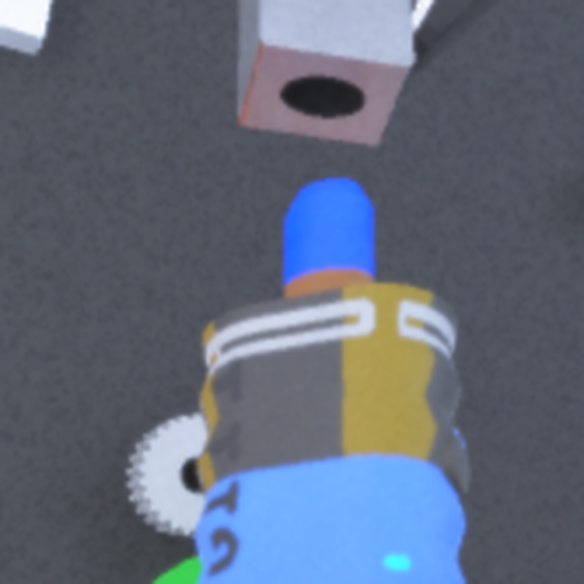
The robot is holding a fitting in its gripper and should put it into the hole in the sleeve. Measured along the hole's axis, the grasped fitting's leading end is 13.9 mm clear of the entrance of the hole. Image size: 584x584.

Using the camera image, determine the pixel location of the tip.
(328, 193)
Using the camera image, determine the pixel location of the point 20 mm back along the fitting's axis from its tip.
(328, 365)
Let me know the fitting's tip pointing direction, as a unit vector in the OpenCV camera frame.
[0.02, -0.94, 0.33]
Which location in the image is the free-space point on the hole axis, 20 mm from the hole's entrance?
(325, 250)
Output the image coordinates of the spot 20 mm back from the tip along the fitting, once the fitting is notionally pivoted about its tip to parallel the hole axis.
(331, 359)
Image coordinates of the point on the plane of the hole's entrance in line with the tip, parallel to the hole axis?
(327, 87)
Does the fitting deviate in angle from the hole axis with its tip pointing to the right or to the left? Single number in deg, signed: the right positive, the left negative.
0.9
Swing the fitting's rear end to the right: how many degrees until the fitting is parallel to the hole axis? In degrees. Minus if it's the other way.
0.9
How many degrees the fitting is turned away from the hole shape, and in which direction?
33.1° counterclockwise
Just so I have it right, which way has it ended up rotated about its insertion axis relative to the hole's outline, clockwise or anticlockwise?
Anticlockwise
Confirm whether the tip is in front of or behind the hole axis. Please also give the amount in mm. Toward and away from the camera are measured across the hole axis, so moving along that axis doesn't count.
1.5 mm in front
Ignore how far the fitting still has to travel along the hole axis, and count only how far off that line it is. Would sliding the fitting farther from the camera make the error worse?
No
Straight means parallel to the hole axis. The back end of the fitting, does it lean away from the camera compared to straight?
Yes
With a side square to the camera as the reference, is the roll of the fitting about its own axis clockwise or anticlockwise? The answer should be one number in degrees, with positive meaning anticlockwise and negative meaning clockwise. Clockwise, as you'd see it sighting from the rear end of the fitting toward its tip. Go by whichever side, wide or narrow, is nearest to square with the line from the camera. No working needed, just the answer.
19.2
